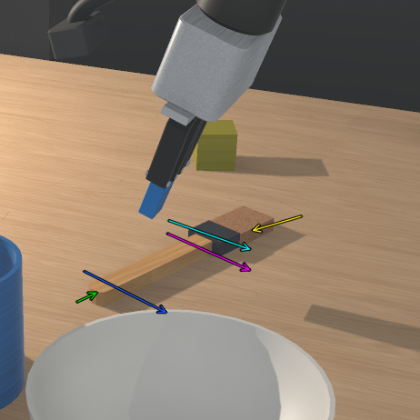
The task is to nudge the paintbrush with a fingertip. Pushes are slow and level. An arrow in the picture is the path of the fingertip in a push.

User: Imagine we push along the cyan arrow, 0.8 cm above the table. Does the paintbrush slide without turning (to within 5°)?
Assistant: No
